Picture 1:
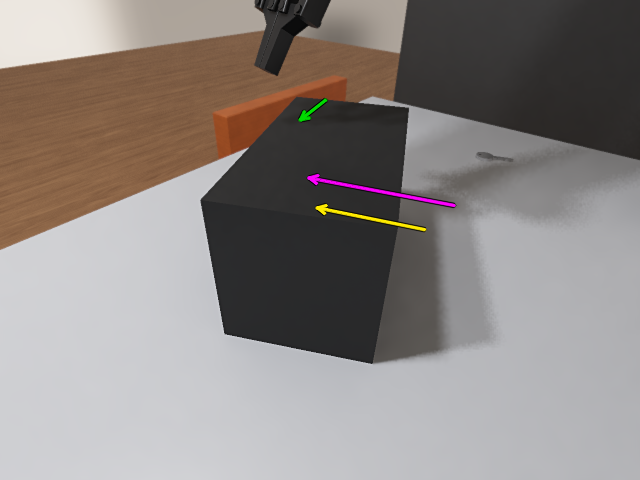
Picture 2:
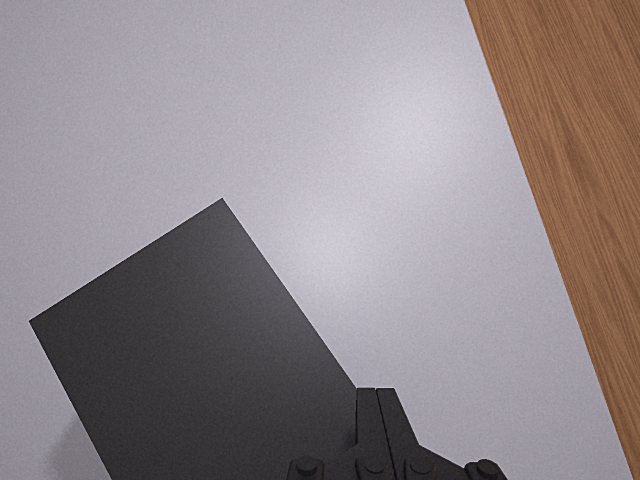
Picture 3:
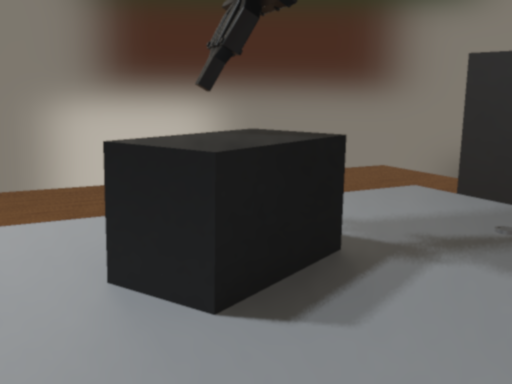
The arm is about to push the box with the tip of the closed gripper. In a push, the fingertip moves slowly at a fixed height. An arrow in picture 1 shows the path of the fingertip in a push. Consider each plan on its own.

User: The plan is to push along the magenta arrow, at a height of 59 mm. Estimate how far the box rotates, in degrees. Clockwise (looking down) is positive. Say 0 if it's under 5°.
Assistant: -41

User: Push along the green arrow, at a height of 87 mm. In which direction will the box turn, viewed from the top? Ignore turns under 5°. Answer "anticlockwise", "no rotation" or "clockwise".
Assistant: anticlockwise
